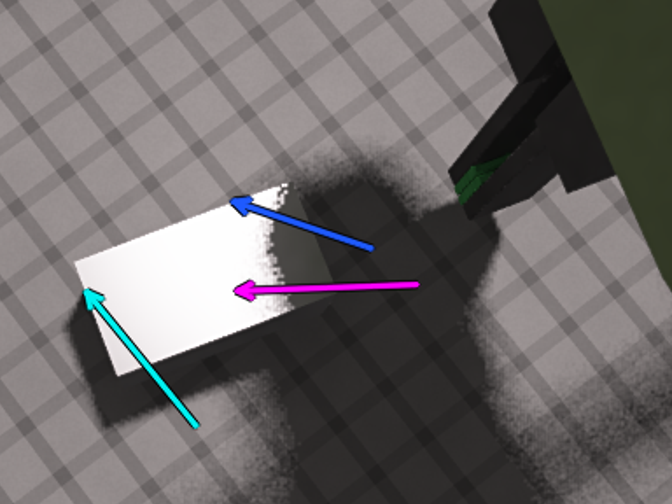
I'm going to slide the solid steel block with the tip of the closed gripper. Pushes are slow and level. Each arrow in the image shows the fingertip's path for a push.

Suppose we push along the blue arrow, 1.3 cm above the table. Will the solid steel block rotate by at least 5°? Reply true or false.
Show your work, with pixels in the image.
The push goes from (371, 248) to (233, 201).
In the image, it goes mostly left.
The center of mass is at (204, 289).
The push's line passes above the center of mass.
Pushing left, above the center of mass, turns it counterclockwise.
Answer: true
